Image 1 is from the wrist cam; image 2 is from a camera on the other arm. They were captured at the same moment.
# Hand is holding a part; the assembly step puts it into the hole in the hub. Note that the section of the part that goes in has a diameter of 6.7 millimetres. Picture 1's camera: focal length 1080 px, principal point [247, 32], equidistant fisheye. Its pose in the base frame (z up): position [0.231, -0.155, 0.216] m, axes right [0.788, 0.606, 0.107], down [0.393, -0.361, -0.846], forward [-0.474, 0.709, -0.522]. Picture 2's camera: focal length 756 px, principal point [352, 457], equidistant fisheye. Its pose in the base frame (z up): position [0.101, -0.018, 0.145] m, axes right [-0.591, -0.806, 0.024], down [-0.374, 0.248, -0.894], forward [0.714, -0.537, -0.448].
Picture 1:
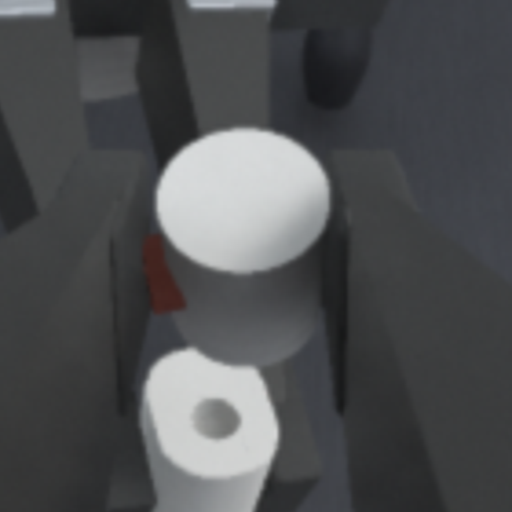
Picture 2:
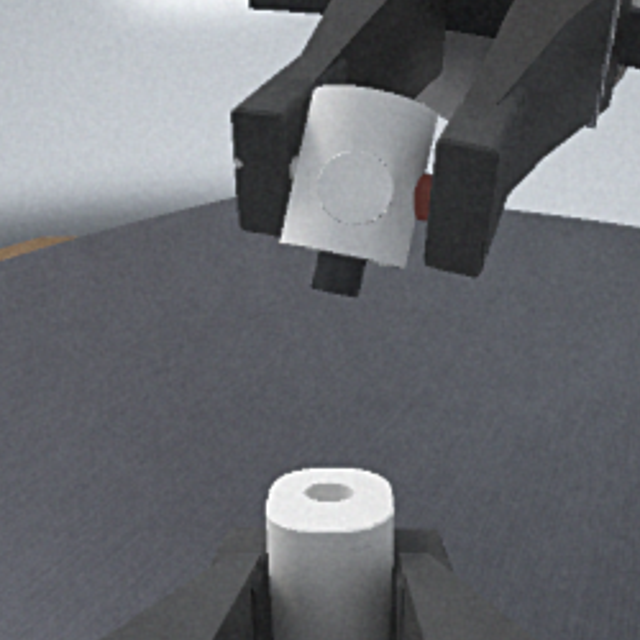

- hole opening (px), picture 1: [215, 418]
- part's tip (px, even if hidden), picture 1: [247, 322]
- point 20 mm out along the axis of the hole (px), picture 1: [236, 337]
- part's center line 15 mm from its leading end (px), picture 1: [245, 259]
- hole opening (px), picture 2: [329, 491]
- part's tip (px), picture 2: [334, 293]
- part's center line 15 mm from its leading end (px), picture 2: [357, 188]
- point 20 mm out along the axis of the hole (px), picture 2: [328, 356]
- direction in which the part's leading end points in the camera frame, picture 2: [-0.21, 0.95, 0.23]
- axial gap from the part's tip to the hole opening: 28.1 mm
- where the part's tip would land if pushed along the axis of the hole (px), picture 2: [335, 482]
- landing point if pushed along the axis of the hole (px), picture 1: [215, 440]
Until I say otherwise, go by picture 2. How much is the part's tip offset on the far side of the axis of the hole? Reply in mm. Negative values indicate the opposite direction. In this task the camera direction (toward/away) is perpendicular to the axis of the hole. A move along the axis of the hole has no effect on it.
3.6
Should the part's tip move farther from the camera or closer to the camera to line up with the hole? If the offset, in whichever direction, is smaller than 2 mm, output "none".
closer
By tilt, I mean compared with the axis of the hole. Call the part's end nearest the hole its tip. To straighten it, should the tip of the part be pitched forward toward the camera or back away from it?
The tip should be pitched back away from the camera.
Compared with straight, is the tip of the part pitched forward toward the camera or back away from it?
The tip is pitched forward toward the camera.
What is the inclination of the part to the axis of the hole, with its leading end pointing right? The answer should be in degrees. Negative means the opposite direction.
-12
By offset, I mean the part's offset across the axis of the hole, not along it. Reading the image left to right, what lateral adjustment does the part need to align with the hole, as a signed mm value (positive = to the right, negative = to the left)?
-0.9 mm
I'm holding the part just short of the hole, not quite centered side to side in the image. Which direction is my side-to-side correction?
Leftward.
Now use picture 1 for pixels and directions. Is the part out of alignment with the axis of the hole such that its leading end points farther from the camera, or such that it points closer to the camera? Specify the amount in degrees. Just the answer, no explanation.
12° farther
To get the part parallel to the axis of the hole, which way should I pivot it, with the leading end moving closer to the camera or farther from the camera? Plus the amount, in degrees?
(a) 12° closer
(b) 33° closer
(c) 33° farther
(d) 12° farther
a
